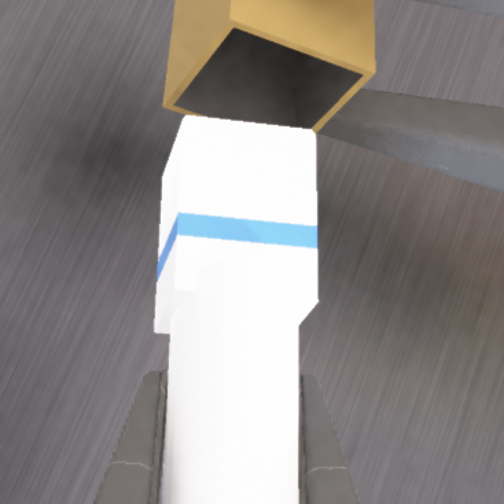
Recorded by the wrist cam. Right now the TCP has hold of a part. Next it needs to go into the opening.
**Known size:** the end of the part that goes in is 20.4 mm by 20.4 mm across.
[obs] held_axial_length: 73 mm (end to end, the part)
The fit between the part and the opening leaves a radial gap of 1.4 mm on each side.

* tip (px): [236, 150]
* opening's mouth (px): [266, 90]
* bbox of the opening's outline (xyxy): [172, 27, 363, 146]
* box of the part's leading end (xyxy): [166, 115, 311, 181]
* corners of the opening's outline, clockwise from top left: [233, 27], [363, 74], [294, 146], [172, 105]
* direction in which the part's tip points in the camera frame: [0.02, -0.88, 0.47]
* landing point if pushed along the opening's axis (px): [240, 93]
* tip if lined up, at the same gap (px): [262, 148]
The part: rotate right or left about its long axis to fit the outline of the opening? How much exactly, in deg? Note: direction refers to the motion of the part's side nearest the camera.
14 deg right
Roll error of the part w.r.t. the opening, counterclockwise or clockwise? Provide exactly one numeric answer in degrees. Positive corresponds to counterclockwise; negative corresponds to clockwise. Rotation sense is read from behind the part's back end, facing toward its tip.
14
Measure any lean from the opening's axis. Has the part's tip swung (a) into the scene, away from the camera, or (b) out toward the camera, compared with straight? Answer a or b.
b
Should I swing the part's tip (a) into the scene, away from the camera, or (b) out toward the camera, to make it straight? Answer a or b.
a
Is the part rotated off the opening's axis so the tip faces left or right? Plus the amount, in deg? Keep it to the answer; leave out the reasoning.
2 deg left
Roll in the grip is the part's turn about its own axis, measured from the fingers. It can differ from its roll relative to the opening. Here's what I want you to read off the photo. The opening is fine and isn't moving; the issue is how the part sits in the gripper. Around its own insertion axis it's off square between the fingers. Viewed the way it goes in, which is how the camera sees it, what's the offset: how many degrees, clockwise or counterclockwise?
11 degrees clockwise
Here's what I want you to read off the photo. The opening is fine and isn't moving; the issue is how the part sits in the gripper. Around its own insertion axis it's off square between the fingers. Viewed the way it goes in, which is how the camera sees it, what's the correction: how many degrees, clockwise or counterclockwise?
11 degrees counterclockwise
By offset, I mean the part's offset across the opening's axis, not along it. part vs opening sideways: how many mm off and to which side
4.2 mm, left
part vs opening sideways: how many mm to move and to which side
4.2 mm, right
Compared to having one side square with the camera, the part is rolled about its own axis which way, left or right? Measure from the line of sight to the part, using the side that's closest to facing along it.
right
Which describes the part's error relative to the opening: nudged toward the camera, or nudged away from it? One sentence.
It's nudged away from the camera.
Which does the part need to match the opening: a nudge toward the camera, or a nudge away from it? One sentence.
It needs a nudge toward the camera.
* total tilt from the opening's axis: 8 deg
